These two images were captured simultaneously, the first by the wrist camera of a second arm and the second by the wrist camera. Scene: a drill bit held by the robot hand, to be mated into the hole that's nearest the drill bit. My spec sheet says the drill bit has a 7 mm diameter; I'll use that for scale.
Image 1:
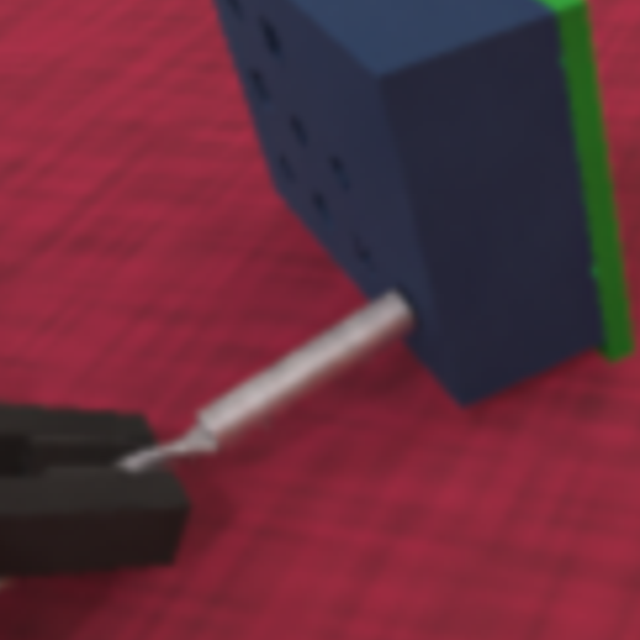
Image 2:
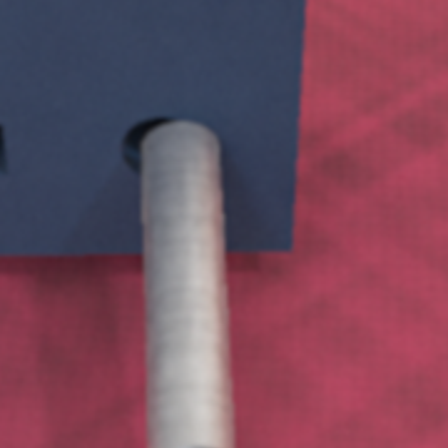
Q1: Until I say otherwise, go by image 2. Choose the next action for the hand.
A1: Swing the drill bit's tail end 10° towards the camera, pivoting on its leading end. Move the drill bit 1.9 mm left and 1.2 mm away from the camera. Then slide it straight in.
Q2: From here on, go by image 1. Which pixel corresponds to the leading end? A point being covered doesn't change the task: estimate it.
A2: (408, 308)
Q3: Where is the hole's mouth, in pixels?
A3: (408, 306)
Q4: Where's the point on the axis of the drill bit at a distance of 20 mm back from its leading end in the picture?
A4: (296, 378)
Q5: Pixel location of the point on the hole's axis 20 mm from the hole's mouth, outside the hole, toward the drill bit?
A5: (288, 358)
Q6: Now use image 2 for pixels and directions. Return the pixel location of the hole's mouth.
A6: (160, 148)
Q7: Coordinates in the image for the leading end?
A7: (180, 142)
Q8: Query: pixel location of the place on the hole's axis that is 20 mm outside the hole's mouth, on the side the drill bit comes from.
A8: (160, 297)
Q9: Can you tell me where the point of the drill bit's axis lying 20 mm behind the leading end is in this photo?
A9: (186, 320)
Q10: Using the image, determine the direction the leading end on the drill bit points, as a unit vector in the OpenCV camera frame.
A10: [-0.03, -0.84, 0.55]
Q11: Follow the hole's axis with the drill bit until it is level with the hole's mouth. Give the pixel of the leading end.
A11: (180, 138)
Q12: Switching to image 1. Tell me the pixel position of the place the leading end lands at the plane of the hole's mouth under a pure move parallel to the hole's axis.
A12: (412, 306)
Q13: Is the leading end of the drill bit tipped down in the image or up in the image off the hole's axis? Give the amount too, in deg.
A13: 9° up
